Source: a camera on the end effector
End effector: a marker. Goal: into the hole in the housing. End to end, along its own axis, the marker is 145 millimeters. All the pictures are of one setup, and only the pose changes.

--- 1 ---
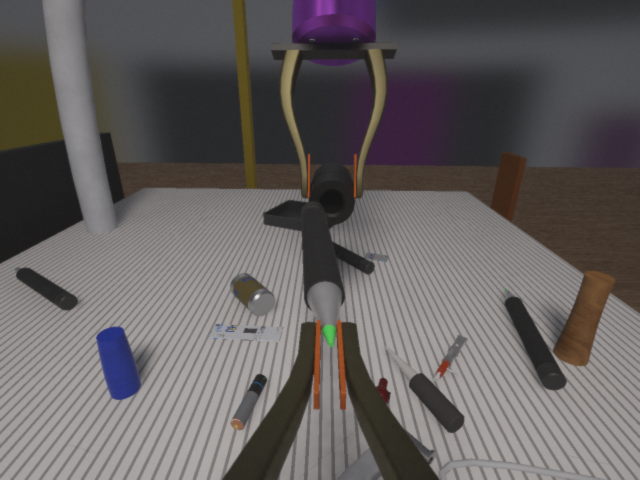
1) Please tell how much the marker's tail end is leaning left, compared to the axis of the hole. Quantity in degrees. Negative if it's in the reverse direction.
-6

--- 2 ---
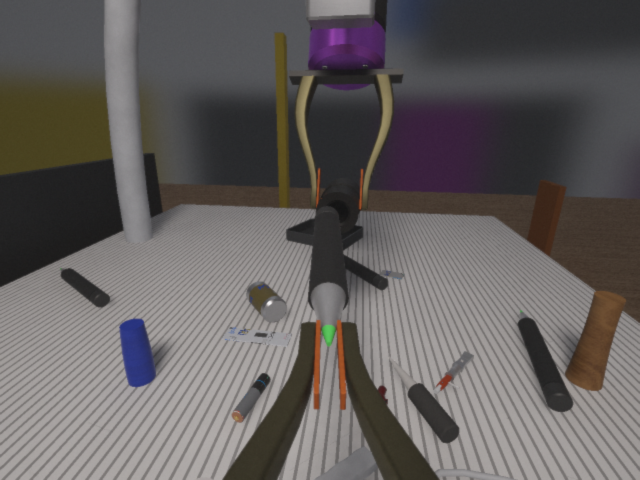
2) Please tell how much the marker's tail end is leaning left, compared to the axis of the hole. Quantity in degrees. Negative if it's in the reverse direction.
-7

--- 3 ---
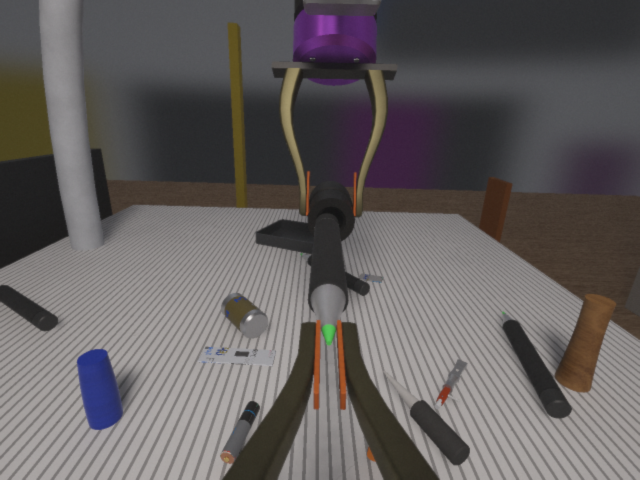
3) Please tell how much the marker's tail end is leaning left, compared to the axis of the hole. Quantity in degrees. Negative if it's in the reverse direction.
0

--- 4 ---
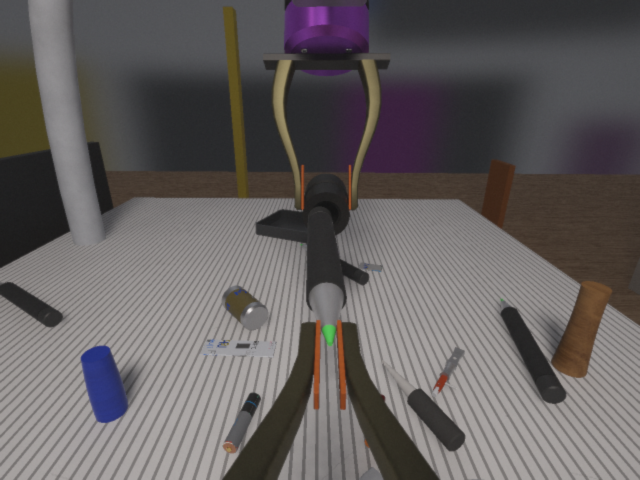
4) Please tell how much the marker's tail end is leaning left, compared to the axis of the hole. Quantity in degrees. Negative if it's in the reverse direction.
-2

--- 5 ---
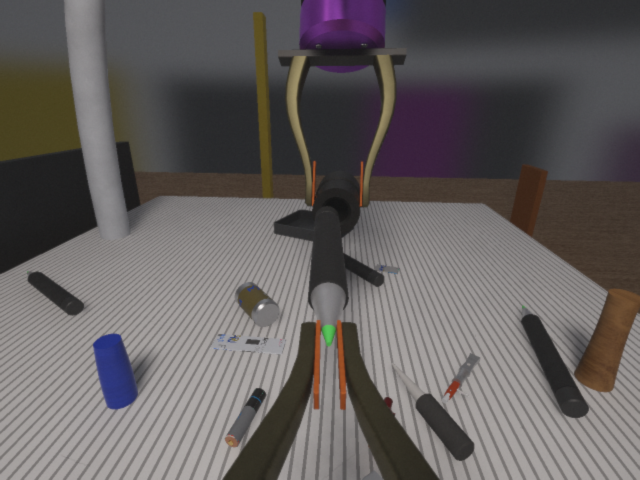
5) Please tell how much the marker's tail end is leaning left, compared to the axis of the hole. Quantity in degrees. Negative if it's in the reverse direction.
-4

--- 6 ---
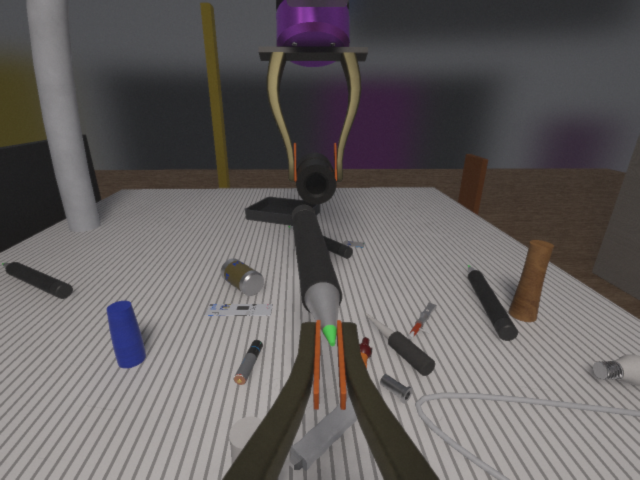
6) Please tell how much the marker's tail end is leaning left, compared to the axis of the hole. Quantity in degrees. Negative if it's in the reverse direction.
-4

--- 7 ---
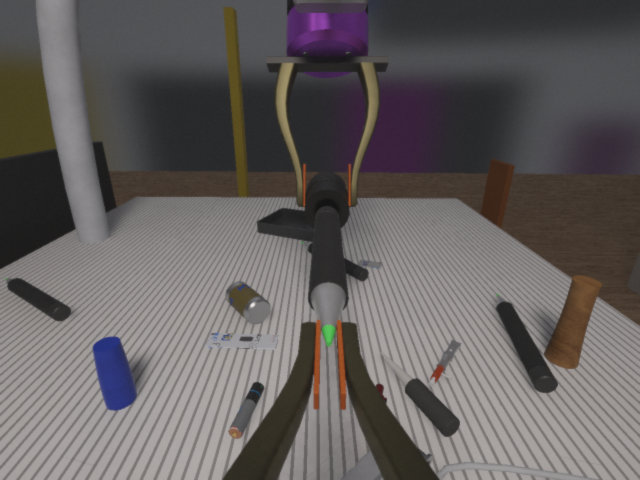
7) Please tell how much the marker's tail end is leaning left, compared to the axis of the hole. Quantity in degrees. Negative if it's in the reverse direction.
0

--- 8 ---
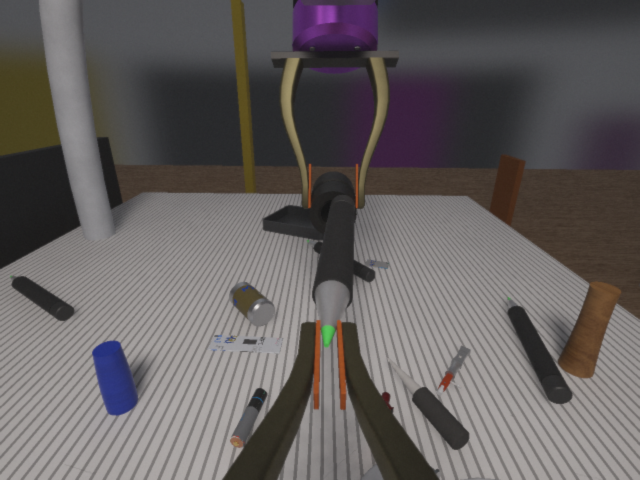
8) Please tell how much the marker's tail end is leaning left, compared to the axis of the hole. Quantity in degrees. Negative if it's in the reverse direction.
4
